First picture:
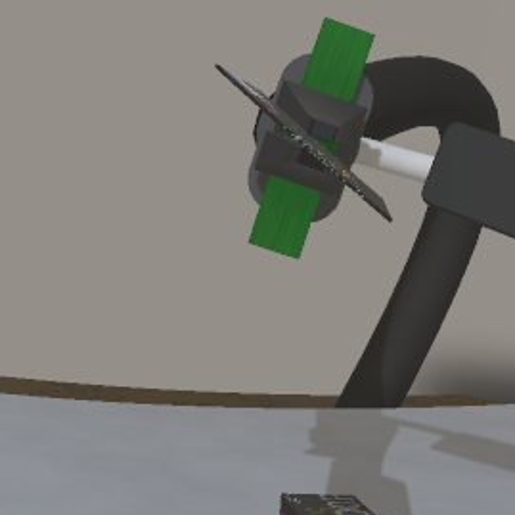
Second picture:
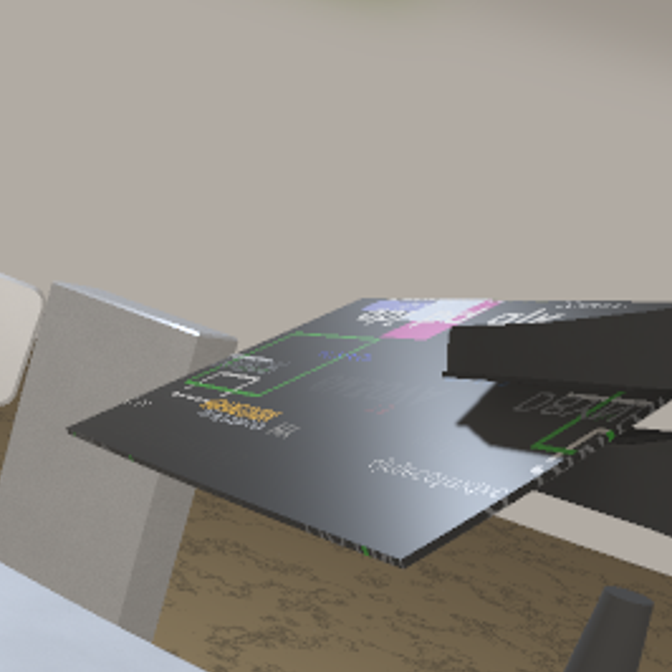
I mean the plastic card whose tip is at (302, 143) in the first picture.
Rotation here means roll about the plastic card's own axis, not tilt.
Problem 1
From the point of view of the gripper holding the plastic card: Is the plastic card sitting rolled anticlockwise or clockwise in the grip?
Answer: anticlockwise
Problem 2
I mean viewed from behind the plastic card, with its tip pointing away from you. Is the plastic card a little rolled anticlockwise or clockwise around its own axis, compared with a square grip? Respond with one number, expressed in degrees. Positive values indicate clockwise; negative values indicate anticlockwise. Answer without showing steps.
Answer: -22
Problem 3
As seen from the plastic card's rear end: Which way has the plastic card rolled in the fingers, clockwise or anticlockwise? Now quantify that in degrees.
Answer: anticlockwise, 22°
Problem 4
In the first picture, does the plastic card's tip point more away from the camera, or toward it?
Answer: toward
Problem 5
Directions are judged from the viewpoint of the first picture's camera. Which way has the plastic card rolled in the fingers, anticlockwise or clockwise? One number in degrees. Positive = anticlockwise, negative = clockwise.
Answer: -22
